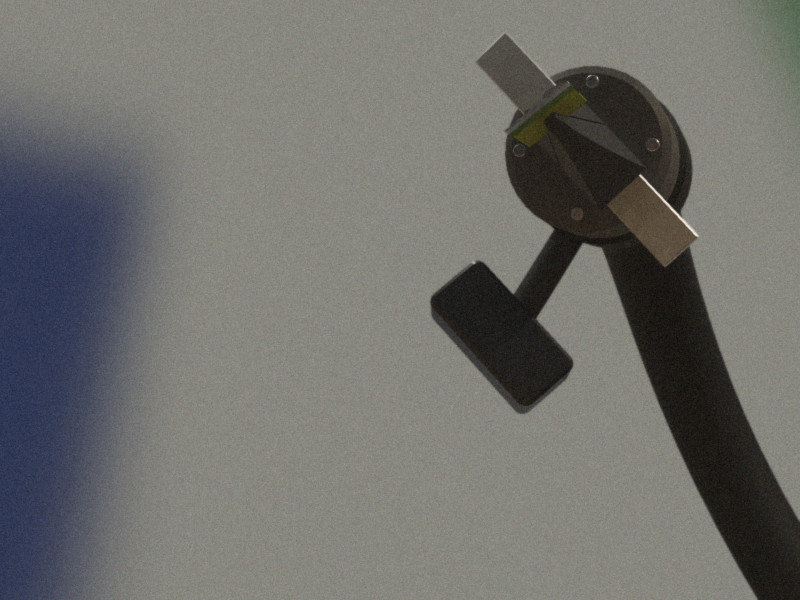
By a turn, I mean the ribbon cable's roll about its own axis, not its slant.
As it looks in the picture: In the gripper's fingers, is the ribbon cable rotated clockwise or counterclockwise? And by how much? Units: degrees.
clockwise, 6 degrees
